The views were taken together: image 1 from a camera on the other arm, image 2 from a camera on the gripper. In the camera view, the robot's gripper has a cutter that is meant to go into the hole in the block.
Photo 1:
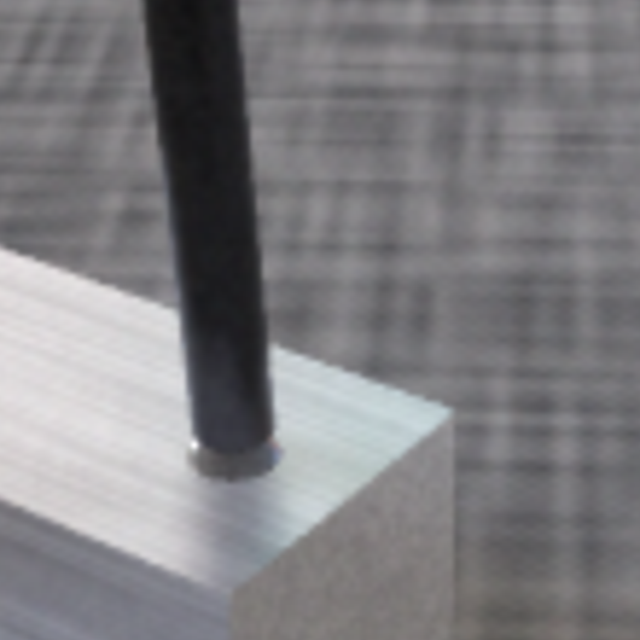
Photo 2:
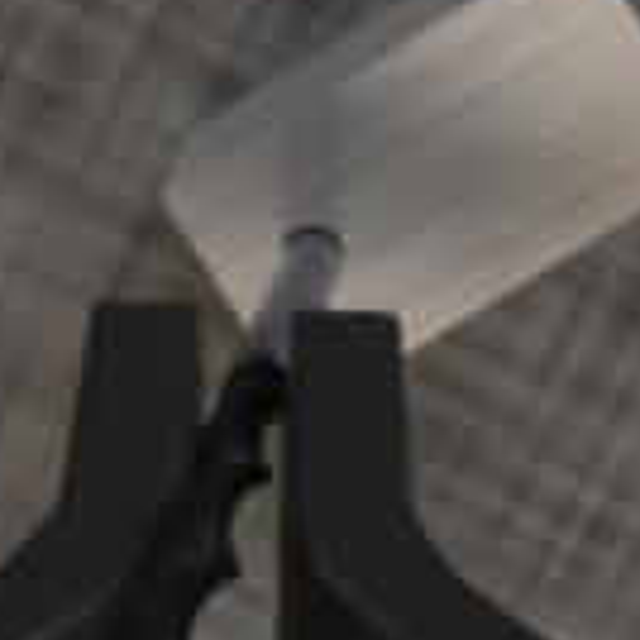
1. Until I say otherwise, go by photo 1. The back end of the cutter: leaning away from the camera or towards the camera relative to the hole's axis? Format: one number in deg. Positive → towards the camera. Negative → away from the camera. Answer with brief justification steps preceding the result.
If it were straight, the cutter would be seen about 57° from end-on
It's seen about 52° from end-on
Its back end leans 57 - 52 = 5° towards the camera, so its leading end points away from the camera
So: 5

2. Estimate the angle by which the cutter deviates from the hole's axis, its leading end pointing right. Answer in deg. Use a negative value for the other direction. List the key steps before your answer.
Leading end at [234, 432]
20 mm back along its center line: [204, 141]
If it were straight, that would be at [221, 124]
The difference has a component of 18.0 px left
At about 18.47 px/mm, that's 18.0 / 18.47 = 1.0 mm
Its back end leans asin(1.0 / 20) = 3° that way, so its leading end points right
So: 3

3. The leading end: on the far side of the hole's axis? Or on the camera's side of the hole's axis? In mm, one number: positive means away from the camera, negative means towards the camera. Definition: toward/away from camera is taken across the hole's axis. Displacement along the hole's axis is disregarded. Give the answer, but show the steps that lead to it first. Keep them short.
Photo 1: leading end at [234, 432], hole at [234, 454]
Photo 2: leading end at [313, 262], hole at [312, 255]
Let g be the gap along the axis, d the offset away from photo 1's camera, and s the offset to the right in photo 1
s ≈ 0.1 mm
In photo 1 it looks 1.3 mm out along the axis: 0.84 g + 0.55 d = 1.3
In photo 2 it looks 0.1 mm across the axis (right is positive): 0.97 d - 0.24 s = 0.1
Solving: g = 1.5 mm, d = 0.1 mm
So: 0.1
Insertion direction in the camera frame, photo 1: [0.03, 0.84, 0.53]
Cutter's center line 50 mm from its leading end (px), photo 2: [222, 488]
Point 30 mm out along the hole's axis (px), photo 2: [299, 398]
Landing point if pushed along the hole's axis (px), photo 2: [313, 256]
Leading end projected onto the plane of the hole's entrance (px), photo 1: [235, 453]

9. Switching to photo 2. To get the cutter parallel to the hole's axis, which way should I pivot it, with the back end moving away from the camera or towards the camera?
Away

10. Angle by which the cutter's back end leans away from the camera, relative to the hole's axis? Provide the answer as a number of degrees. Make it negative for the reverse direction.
-4

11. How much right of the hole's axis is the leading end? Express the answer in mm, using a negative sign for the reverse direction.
0.1
